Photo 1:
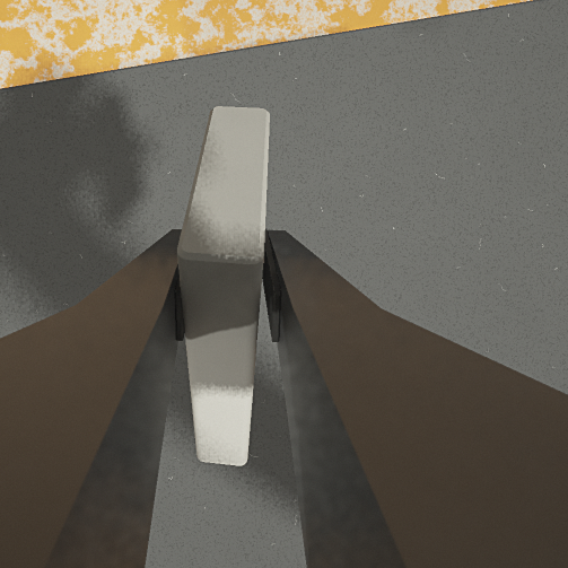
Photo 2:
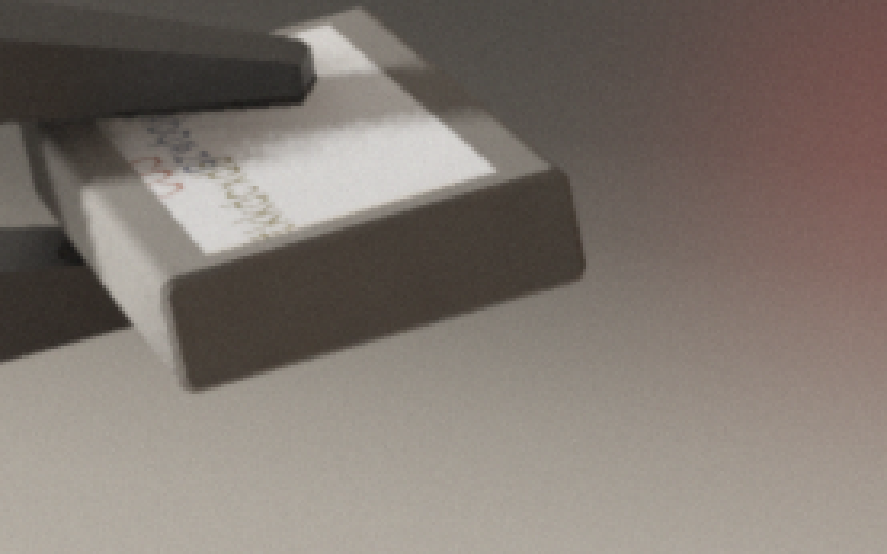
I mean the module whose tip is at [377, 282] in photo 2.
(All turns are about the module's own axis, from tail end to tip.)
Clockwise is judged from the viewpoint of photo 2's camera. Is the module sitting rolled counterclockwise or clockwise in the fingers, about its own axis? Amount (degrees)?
4.8 degrees counterclockwise
